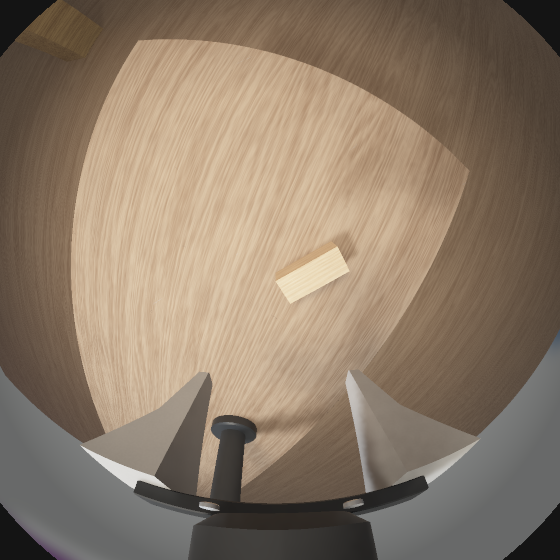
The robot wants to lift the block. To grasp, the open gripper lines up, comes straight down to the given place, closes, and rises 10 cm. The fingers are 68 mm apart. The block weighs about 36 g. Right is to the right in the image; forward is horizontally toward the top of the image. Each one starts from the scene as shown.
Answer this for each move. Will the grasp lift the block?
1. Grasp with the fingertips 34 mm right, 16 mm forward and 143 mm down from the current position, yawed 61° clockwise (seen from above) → Yes
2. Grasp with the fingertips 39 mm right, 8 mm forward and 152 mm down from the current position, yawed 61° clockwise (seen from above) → Yes
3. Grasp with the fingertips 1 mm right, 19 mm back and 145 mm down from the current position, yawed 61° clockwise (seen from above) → No
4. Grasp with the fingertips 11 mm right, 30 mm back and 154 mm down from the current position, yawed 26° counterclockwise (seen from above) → No
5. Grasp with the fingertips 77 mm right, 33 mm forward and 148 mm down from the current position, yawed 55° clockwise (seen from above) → No
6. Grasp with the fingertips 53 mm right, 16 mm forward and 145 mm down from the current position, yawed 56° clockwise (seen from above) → Yes
